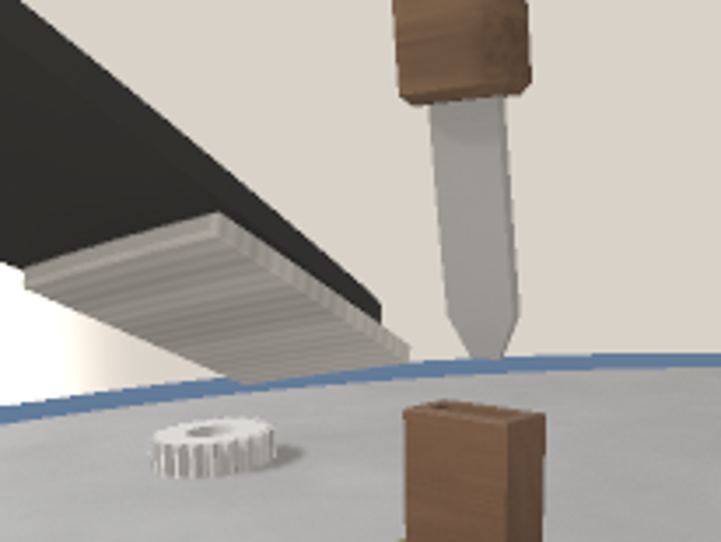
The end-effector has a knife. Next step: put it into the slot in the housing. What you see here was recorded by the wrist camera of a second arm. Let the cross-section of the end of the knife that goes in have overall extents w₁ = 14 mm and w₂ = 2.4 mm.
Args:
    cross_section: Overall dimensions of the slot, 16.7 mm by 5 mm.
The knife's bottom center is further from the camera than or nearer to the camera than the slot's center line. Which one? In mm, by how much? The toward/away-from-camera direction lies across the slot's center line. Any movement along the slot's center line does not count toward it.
Hard to tell from this view: somewhere between 3.0 mm further and 17.0 mm further. I'd look again from closer, or from another side.

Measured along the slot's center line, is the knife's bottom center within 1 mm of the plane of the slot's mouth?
no

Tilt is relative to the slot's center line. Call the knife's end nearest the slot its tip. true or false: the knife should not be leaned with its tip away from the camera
true

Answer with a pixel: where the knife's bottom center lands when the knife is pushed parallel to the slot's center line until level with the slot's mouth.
[486, 404]

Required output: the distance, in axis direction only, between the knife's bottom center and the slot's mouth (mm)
8.5

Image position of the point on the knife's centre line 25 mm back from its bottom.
[474, 220]

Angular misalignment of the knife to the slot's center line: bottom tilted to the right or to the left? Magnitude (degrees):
6° right

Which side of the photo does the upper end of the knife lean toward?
The left.

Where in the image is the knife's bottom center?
[487, 358]

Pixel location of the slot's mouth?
[473, 410]

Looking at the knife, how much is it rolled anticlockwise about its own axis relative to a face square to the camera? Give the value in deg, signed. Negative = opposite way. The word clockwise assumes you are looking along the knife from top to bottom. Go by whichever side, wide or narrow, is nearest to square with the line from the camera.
-35

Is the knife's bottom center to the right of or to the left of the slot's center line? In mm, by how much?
2.2 mm right

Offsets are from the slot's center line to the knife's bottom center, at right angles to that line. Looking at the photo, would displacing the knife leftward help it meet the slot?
Yes

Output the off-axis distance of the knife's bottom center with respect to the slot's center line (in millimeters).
5.9
